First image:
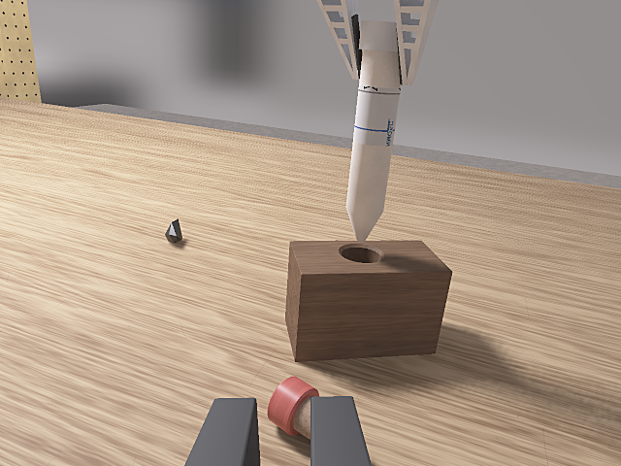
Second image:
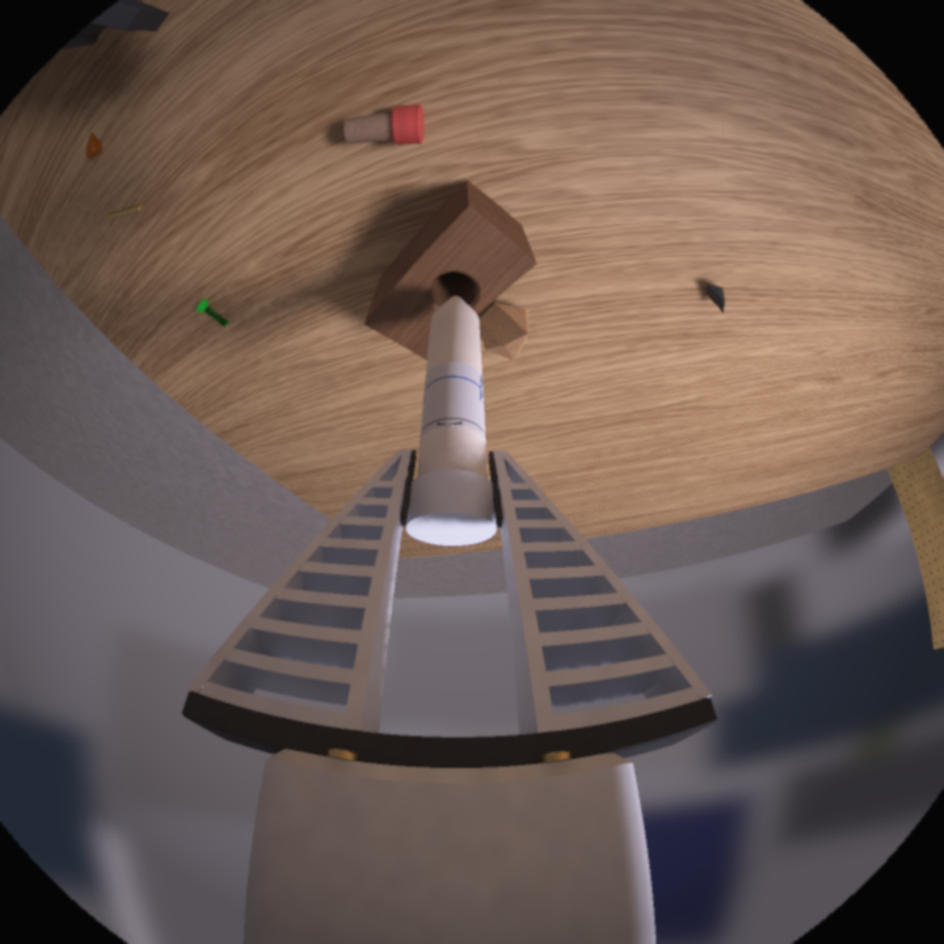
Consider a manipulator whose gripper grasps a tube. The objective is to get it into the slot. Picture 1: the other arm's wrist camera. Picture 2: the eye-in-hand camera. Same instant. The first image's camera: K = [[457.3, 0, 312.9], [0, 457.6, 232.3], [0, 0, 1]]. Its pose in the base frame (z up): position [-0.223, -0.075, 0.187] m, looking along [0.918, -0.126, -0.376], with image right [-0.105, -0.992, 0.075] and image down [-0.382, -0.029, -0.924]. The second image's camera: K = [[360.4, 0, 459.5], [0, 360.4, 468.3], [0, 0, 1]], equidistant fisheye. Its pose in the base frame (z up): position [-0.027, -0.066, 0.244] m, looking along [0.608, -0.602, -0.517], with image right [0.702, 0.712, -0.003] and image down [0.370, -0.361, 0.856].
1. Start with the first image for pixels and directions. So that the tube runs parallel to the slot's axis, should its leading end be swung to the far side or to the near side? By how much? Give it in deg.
0 degrees
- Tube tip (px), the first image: x=360, y=239
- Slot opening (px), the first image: x=361, y=252
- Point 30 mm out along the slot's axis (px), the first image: x=366, y=210
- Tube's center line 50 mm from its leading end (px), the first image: x=370, y=164
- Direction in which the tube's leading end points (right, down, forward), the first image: [-0.07, 0.92, 0.38]
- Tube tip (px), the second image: x=455, y=300
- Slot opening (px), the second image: x=453, y=293
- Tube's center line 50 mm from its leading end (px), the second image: x=454, y=360
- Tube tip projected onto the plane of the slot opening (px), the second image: x=455, y=292
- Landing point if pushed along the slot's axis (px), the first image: x=359, y=252
